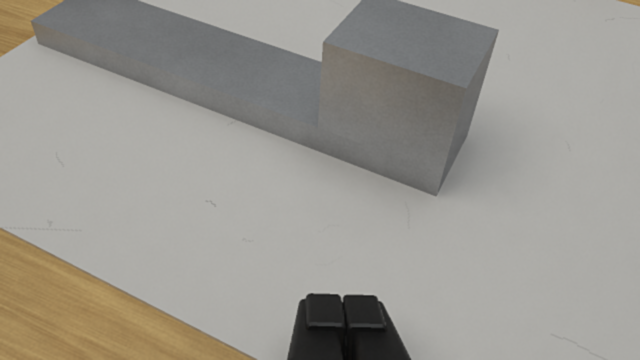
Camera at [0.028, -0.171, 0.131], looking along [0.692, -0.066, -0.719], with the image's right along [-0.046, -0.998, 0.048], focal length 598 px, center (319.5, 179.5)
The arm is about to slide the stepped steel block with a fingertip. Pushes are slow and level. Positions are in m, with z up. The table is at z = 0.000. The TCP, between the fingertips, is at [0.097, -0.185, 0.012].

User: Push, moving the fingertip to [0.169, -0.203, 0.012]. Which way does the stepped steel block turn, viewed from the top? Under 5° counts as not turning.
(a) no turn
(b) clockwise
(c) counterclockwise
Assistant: c

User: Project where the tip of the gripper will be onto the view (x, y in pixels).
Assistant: [382, 119]

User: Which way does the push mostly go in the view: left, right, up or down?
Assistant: up

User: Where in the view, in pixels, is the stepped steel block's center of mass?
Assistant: [306, 77]

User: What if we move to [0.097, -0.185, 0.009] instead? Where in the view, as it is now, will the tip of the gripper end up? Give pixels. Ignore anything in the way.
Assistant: [339, 333]
